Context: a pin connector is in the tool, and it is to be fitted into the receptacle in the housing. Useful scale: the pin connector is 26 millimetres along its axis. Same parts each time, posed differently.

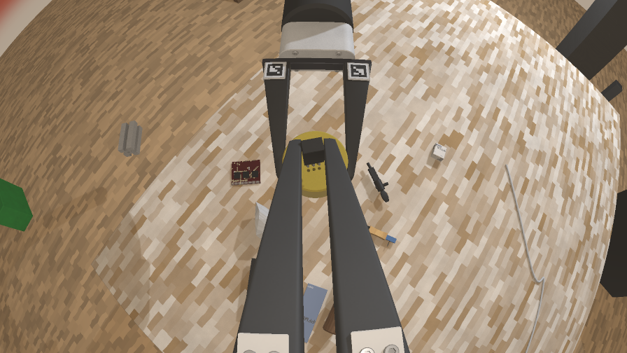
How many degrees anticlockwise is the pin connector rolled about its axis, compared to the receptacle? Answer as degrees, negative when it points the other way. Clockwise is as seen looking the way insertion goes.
0
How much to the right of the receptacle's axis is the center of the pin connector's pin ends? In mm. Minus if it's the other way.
0.0
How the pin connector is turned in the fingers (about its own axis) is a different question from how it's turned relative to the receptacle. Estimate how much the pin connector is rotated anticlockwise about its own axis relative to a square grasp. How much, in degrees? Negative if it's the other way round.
9
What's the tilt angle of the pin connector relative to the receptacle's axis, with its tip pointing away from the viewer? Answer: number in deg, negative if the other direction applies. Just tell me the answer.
0
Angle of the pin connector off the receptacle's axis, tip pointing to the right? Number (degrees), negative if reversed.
0
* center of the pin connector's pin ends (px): (313,163)

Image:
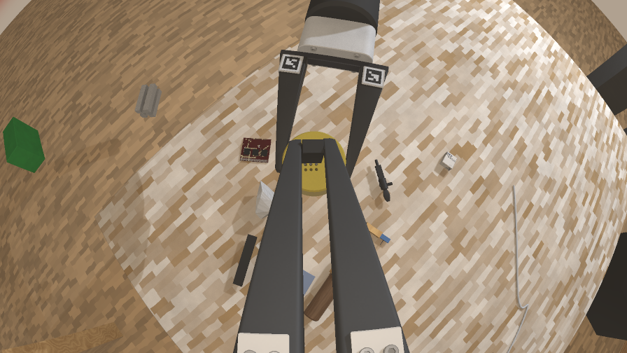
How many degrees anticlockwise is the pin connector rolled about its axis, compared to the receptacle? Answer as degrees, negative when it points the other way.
1
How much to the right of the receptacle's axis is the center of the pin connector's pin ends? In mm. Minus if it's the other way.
-0.1
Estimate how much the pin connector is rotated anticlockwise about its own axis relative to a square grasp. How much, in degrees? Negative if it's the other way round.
0
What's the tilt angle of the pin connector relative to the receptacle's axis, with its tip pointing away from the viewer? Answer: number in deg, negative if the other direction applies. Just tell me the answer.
0
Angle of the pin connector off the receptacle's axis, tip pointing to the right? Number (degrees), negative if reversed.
-5
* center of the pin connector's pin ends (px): (310,161)

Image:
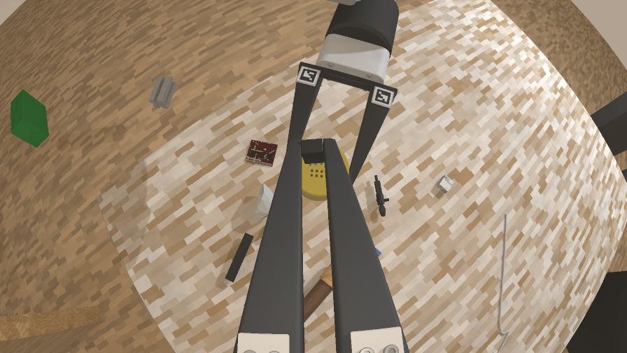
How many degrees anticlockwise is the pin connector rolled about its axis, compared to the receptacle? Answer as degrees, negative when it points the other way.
7
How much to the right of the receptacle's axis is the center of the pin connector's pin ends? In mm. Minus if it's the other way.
-1.4
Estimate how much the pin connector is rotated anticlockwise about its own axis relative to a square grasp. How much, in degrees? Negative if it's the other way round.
0
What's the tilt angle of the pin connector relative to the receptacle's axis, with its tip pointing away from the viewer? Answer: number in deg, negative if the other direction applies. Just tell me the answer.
1
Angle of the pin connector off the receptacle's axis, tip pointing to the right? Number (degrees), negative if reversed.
7
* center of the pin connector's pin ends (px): (315,161)

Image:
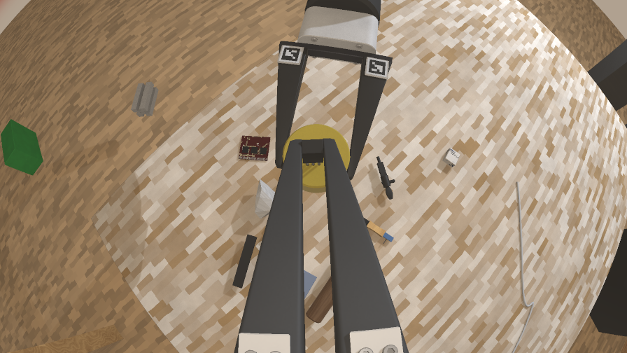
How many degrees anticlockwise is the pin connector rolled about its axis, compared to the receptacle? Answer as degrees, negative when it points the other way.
0
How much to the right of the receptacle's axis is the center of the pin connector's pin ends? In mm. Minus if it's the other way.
0.0
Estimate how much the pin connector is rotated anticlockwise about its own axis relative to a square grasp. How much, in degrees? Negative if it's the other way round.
0
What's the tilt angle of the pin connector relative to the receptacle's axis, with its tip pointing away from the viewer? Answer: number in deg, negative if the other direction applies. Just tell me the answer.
0
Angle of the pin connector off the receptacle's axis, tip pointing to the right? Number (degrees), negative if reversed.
0
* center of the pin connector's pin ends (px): (313,161)

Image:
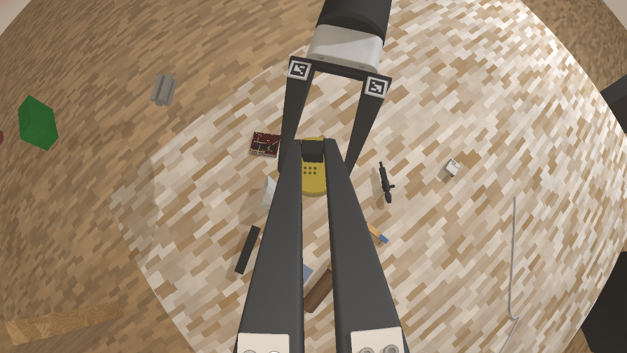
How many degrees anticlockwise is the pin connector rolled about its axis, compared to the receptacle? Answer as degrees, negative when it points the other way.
0
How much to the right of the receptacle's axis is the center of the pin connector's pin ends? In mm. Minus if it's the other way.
4.1
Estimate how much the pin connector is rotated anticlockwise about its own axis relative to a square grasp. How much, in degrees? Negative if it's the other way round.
-5
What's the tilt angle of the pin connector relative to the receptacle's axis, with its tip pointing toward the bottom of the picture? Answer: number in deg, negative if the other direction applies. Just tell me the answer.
-2
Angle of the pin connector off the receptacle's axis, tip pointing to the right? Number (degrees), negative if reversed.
1
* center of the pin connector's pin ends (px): (314,159)

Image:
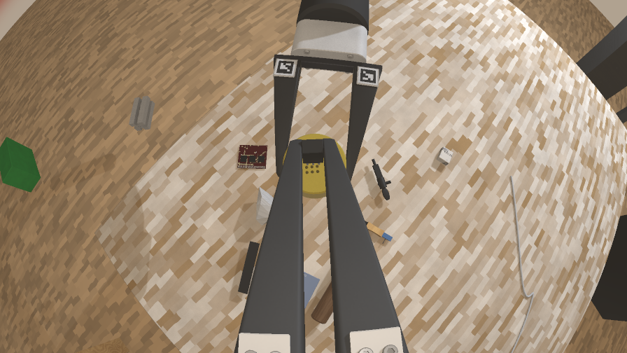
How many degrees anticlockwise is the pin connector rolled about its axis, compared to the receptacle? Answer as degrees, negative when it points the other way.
-3
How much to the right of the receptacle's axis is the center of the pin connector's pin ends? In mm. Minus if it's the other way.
1.0
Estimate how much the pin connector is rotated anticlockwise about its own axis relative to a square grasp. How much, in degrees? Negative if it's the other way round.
0
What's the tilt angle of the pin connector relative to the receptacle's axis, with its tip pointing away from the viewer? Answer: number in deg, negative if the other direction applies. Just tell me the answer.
0
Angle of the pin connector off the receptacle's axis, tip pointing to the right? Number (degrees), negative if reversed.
0
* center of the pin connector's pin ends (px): (313,161)

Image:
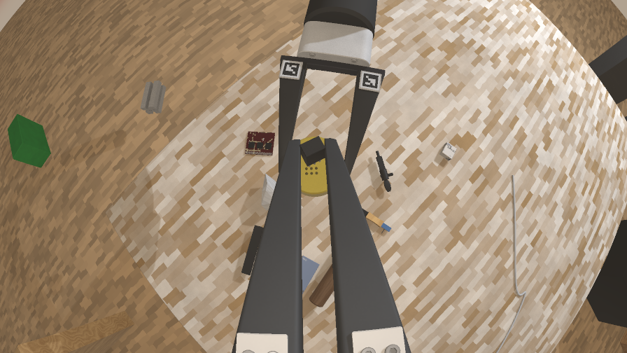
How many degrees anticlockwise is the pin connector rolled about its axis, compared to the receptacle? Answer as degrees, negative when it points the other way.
25
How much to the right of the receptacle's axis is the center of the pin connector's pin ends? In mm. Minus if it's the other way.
2.2
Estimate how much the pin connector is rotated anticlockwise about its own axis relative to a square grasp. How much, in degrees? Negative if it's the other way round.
25
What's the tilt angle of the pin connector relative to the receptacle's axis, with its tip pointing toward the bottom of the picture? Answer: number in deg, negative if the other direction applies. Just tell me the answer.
4
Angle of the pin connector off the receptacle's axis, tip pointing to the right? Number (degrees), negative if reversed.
-1
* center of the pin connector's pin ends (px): (313,161)

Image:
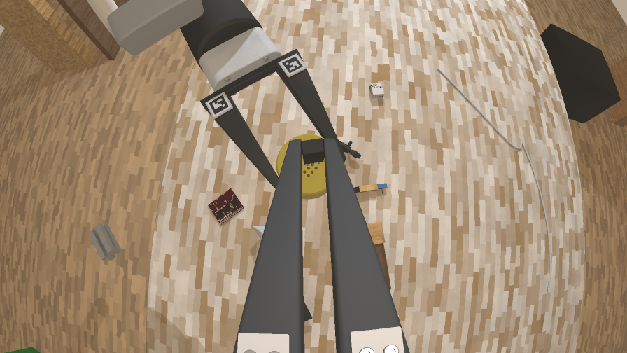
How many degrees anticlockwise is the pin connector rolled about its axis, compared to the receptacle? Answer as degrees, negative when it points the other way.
-35
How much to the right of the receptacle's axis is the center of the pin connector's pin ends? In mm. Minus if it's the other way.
1.9
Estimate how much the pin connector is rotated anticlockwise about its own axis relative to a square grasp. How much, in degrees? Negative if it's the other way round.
7
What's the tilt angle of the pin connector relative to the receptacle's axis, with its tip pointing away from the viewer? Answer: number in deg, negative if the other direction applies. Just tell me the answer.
0
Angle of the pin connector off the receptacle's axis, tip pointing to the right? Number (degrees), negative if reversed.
-1
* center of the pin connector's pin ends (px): (312,161)
